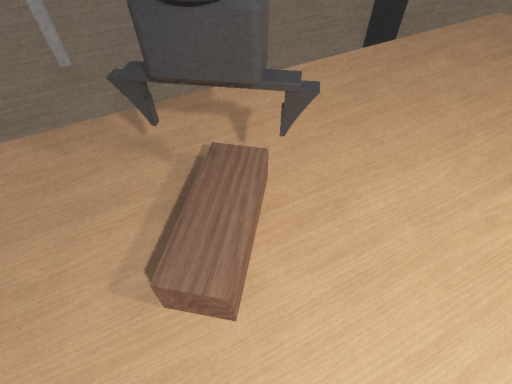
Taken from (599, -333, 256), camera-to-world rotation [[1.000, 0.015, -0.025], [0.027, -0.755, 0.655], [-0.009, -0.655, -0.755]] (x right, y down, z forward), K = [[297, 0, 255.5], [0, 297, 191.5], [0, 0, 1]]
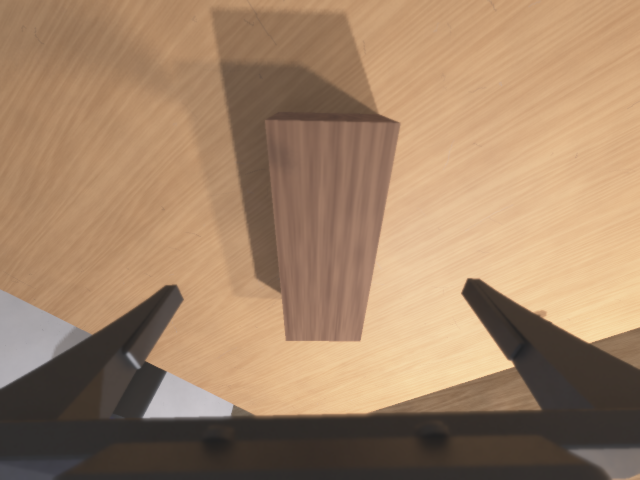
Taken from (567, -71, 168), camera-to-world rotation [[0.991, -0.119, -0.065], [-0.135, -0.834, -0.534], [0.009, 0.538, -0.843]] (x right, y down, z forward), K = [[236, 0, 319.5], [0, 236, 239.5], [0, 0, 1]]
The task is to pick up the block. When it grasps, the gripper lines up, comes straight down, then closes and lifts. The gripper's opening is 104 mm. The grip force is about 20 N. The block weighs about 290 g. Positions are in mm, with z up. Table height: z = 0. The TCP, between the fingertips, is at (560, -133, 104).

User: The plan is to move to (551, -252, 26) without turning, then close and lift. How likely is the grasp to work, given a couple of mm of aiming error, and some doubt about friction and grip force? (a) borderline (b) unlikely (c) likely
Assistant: a
